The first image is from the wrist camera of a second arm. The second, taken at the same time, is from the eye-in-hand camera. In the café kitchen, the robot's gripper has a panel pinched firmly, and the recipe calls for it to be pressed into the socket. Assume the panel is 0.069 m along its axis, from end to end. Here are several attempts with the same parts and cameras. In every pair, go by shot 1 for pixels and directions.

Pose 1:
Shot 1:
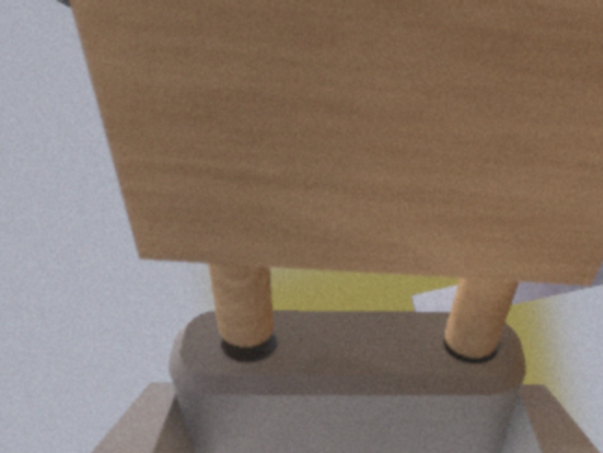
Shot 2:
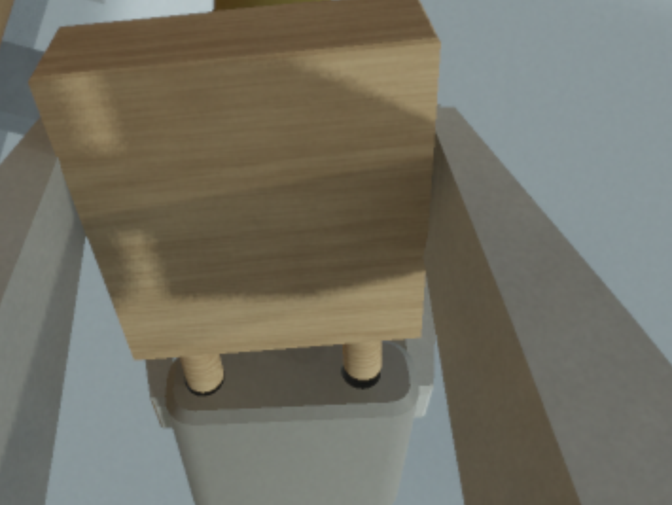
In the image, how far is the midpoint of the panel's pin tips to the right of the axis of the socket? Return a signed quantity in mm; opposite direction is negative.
-0.2
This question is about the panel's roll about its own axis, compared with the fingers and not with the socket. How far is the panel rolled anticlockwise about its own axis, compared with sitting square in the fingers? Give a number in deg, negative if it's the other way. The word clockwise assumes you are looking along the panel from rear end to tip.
0
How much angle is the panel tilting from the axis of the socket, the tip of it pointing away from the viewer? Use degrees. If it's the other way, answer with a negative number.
+3
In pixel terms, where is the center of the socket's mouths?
(361, 343)

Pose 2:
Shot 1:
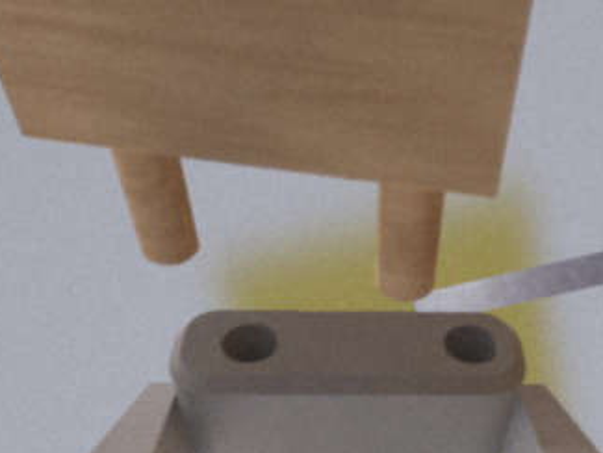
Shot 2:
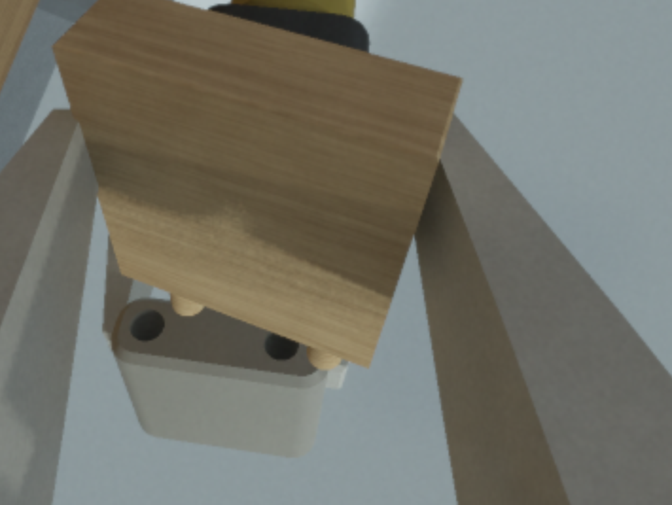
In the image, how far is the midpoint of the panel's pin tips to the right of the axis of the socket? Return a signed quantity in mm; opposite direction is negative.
-9.2
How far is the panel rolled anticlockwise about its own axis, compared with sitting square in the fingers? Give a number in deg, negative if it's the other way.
-23
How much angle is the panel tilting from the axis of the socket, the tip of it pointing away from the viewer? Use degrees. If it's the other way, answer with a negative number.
-2
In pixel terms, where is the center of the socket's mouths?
(361, 343)

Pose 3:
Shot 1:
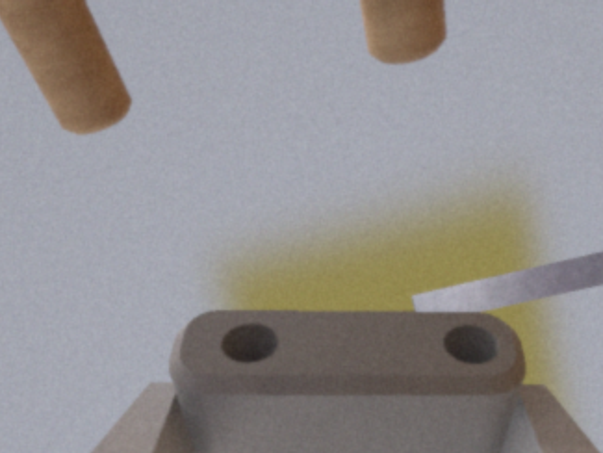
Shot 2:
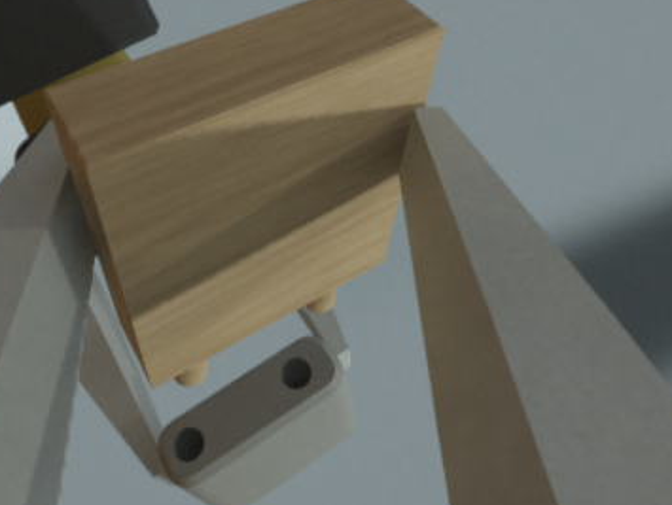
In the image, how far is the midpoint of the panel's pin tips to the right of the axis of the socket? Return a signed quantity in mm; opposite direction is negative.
-10.7
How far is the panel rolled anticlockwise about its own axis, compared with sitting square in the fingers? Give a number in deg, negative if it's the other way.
+30
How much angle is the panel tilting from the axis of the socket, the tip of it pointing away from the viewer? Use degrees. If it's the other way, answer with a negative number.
-1
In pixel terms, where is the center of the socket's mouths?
(361, 343)
